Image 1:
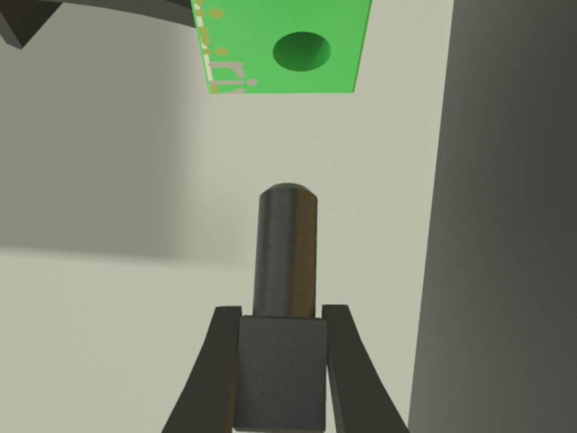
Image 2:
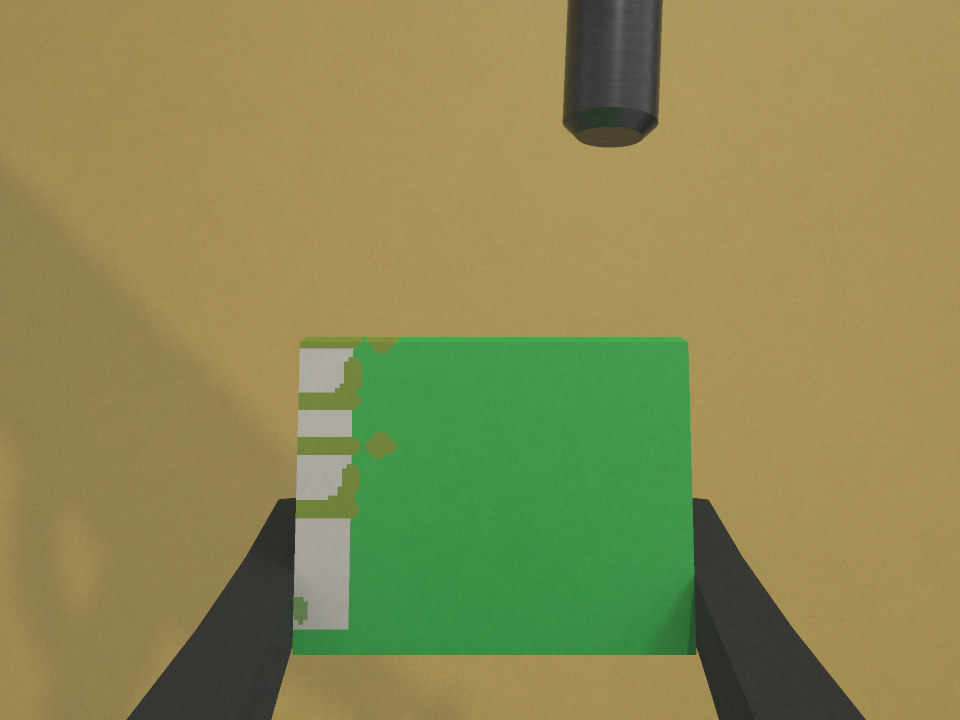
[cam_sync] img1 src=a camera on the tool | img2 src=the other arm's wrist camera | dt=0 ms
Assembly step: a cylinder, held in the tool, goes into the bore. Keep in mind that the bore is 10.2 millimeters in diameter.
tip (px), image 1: x=288, y=191
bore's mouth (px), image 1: x=301, y=52
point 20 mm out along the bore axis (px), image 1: x=305, y=152
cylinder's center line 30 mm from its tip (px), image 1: x=281, y=374
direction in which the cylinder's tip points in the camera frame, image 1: [0.03, -0.93, 0.36]
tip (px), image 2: x=609, y=137
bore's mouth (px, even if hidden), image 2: x=535, y=361
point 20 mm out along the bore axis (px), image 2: x=534, y=173
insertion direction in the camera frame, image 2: [0.00, 0.99, -0.12]
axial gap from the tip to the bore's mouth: 23.0 mm
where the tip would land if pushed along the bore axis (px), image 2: x=613, y=358
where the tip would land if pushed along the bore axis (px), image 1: x=286, y=80
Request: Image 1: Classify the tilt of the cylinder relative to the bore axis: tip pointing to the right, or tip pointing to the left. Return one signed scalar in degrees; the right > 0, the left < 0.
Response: 3
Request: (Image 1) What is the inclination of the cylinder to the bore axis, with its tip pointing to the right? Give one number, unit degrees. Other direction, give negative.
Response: 3
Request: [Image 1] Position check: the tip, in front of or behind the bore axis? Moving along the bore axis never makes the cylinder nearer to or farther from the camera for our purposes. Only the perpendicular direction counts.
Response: behind
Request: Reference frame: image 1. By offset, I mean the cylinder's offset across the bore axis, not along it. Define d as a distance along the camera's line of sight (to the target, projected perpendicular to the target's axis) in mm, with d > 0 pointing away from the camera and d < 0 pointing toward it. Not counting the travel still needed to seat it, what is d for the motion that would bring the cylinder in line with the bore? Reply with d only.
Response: -7.5
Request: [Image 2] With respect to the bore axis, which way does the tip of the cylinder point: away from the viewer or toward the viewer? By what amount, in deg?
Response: away, 3°
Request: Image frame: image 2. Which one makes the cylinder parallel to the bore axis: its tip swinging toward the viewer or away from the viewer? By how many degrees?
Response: toward, 3°
